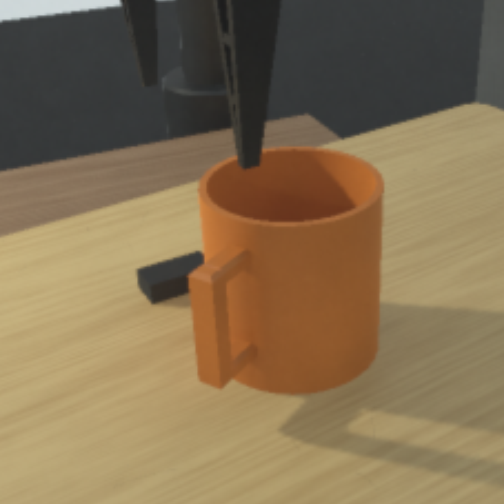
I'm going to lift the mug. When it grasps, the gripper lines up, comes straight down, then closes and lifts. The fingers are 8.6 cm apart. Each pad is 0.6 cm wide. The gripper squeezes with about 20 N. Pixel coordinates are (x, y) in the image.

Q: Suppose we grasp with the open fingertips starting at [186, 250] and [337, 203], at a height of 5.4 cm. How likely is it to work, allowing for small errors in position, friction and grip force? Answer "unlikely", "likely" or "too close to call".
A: too close to call
